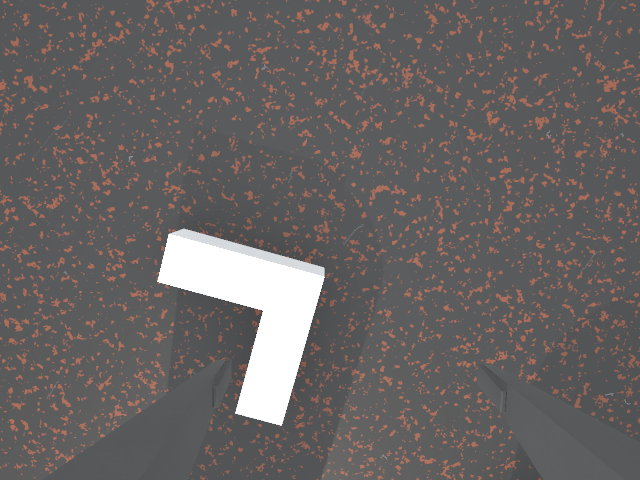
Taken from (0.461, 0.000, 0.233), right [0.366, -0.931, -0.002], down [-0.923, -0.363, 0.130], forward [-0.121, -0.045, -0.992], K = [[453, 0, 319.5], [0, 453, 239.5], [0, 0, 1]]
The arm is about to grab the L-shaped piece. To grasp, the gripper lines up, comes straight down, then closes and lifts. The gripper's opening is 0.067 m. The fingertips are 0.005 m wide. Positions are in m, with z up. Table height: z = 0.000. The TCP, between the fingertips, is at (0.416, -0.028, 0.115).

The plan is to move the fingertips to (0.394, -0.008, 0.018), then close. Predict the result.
It's held firmly, and lifts cleanly.

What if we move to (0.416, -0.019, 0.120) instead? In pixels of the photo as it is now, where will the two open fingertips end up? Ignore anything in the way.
(197, 365) and (454, 369)

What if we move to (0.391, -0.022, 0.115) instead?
(182, 439) and (422, 443)
